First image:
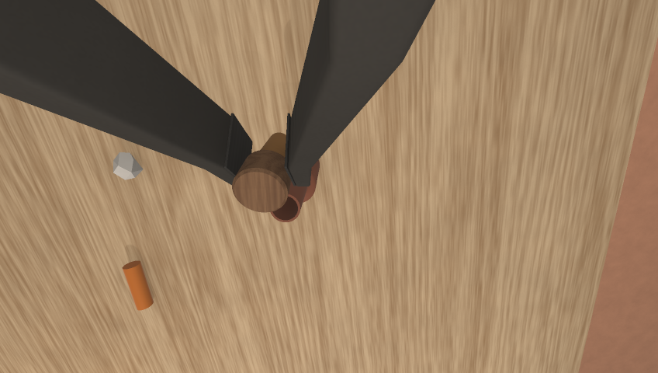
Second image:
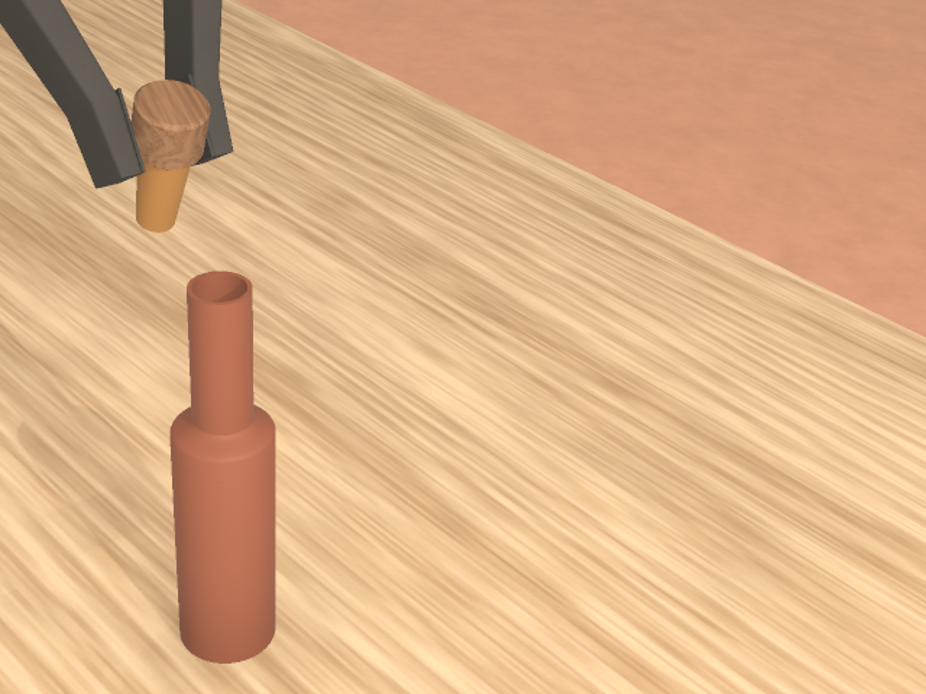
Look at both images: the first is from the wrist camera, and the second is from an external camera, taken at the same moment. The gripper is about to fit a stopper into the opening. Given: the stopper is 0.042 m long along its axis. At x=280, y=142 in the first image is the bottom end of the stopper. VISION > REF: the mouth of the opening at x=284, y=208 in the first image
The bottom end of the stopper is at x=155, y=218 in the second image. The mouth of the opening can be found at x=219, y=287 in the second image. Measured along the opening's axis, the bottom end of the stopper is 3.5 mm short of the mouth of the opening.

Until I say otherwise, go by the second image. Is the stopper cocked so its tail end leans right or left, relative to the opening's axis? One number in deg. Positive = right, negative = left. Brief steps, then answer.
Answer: Tip at x=155, y=218
30 mm back along its center line: x=167, y=138
If it were straight, that would be at x=150, y=119
The difference has a component of 16.8 px right
At about 3.86 px/mm, that's 16.8 / 3.86 = 4.4 mm
Its tail end leans asin(4.4 / 30) = 8° that way, so its tip points left
Answer: 8
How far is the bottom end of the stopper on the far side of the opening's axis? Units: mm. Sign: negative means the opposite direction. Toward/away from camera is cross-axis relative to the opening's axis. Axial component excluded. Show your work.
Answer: The second image: tip at x=155, y=218, opening at x=219, y=287
The first image: tip at x=280, y=142, opening at x=284, y=208
Let g be the gap along the axis, d the offset away from the second image's camera, and s the offset to the right in the second image
s ≈ -16.3 mm
In the second image it looks 19.5 mm out along the axis: 0.86 g + 0.52 d + 0.01 s = 19.5
In the first image it looks -28.2 mm out along the axis: 0.4 g - 0.91 d = -28.2
Solving: g = 3.3 mm, d = 32.4 mm
Answer: 32.4
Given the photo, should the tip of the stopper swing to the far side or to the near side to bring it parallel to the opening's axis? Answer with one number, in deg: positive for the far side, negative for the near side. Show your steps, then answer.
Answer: If it were straight, the stopper would be seen about 62° from end-on
It's seen about 45° from end-on
Its tail end leans 62 - 45 = 17° to the near side, so its tip points to the far side
Answer: -17
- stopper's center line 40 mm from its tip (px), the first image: x=261, y=189
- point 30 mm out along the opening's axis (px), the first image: x=272, y=233
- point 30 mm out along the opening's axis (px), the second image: x=217, y=185
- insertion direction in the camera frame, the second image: [-0.08, 0.83, 0.55]
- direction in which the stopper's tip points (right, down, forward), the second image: [-0.27, 0.64, 0.72]
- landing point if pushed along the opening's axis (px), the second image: x=156, y=229
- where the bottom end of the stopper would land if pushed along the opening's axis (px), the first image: x=281, y=142
